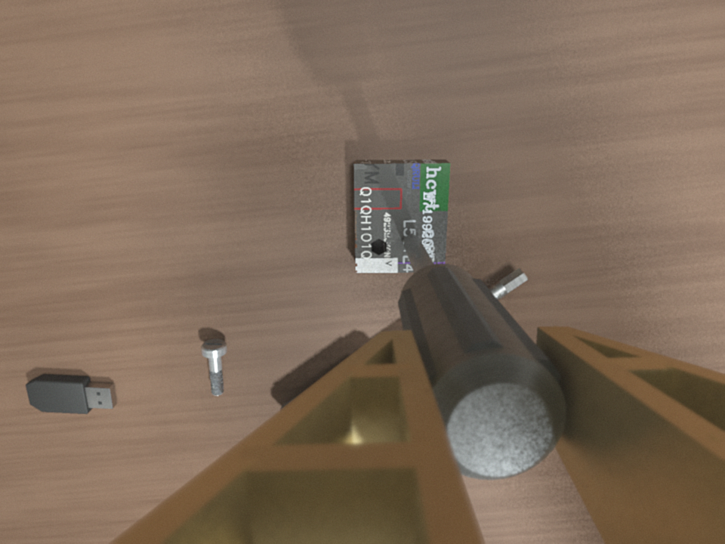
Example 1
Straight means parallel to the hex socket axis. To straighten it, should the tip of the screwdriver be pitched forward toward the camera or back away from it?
The tip should be pitched forward toward the camera.
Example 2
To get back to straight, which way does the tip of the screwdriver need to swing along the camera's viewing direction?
Toward the camera
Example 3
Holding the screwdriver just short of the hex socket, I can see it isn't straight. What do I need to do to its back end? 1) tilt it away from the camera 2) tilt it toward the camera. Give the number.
1
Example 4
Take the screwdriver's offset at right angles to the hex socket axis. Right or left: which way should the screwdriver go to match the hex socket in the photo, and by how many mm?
Left, 13.5 mm
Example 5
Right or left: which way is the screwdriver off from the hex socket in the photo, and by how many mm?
Right, 13.5 mm
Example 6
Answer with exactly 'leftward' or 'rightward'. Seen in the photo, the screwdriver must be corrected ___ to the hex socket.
leftward
